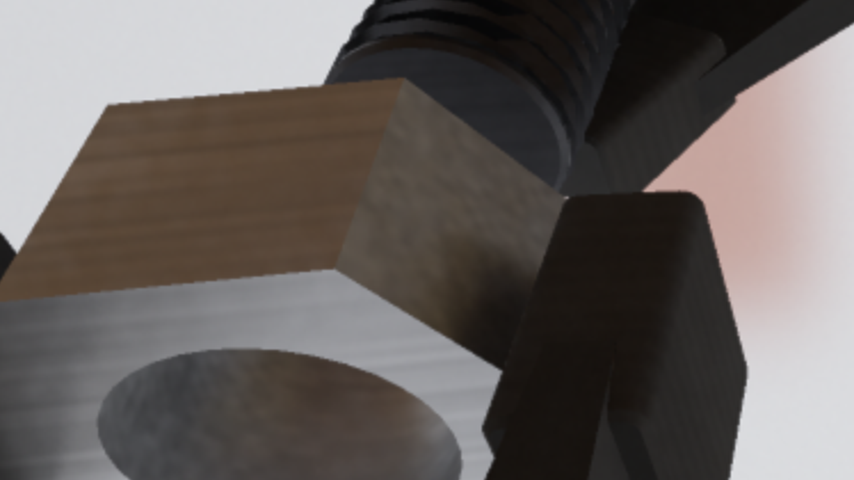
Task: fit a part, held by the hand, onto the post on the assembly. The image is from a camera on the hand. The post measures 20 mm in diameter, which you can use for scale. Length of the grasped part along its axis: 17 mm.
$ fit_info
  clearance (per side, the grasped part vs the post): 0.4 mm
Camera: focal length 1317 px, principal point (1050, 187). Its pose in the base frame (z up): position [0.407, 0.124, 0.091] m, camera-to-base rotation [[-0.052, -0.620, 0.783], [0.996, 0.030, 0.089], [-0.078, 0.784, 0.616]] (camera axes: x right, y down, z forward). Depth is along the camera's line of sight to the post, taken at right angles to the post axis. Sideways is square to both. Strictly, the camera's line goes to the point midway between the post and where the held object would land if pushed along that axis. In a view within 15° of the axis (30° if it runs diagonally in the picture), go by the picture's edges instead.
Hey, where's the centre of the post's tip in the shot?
(443, 142)
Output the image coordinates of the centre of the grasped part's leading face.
(356, 255)
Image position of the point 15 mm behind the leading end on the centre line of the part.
(296, 425)
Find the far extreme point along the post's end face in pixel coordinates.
(406, 213)
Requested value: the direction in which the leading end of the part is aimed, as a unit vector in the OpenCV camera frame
[-0.11, -0.70, 0.71]
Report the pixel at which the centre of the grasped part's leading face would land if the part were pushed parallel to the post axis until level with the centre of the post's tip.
(414, 145)
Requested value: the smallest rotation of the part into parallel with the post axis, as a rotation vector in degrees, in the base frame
[0, -4, 4]
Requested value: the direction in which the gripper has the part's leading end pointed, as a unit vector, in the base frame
[0.99, -0.07, -0.10]
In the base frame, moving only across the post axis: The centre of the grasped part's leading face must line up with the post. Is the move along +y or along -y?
+y
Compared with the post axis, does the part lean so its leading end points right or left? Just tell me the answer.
left
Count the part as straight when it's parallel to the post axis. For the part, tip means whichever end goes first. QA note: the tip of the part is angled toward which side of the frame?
Left
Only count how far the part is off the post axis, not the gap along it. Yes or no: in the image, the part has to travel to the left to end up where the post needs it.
No
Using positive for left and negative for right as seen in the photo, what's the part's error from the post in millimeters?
+1.8 mm
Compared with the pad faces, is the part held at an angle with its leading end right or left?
left
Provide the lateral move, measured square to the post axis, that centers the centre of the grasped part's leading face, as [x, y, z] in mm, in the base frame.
[0.0, 2.4, -0.5]
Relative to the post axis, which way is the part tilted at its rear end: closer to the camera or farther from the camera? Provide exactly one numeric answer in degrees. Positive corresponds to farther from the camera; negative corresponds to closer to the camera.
+1
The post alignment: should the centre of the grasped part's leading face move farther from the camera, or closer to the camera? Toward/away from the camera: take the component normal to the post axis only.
closer
